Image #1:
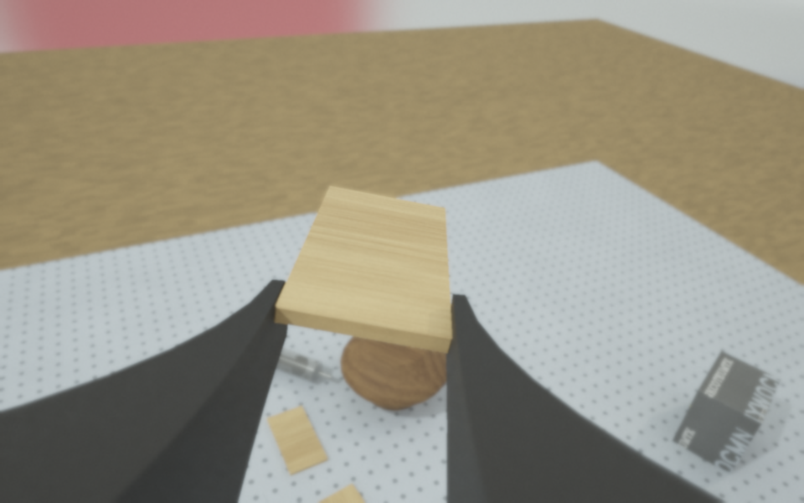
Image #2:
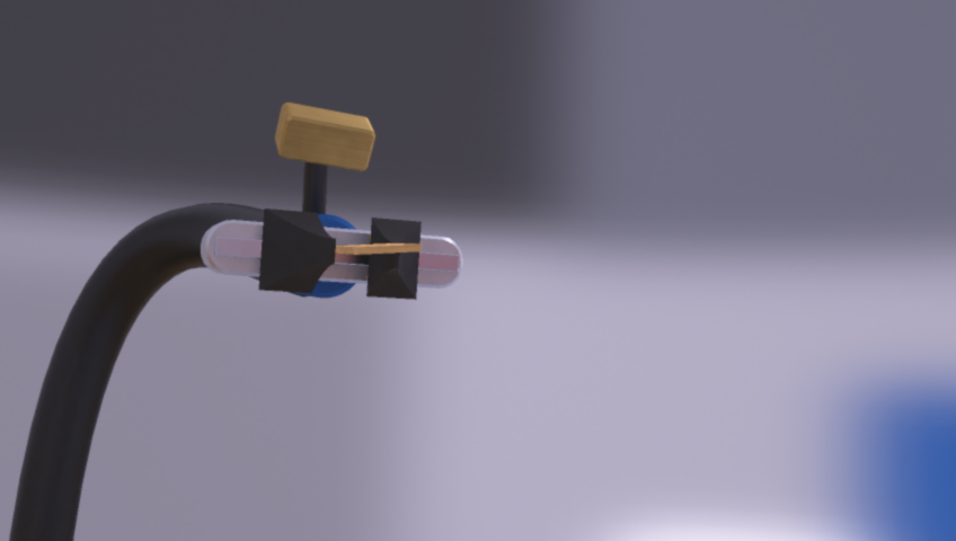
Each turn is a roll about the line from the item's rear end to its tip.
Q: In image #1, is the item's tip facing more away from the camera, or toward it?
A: away

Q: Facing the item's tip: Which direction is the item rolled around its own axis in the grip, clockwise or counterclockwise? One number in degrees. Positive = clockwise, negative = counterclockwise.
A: -7

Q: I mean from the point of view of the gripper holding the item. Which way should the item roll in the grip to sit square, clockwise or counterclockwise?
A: counterclockwise

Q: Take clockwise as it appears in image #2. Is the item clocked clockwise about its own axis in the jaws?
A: no

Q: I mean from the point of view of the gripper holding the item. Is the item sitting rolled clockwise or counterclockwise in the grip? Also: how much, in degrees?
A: 7 deg clockwise
